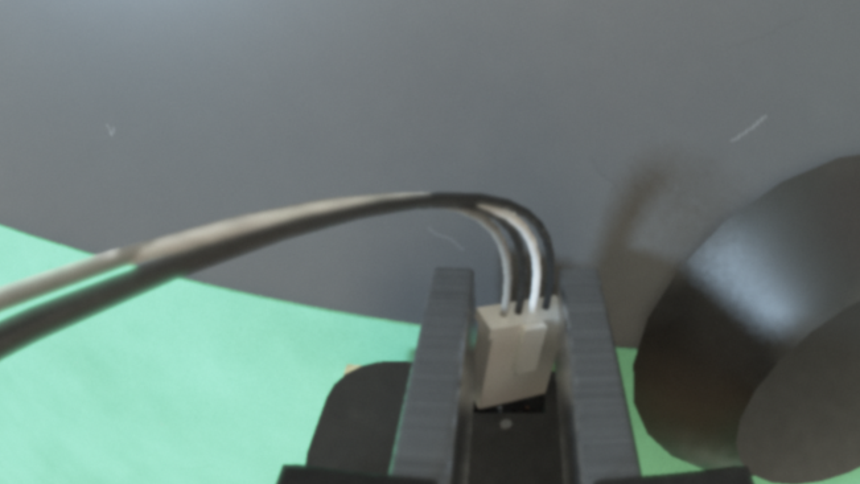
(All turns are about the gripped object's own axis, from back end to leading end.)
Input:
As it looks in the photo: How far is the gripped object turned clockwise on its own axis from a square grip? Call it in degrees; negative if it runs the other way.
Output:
-27
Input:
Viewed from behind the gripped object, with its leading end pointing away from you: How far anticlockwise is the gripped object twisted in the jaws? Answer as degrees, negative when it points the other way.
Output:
27
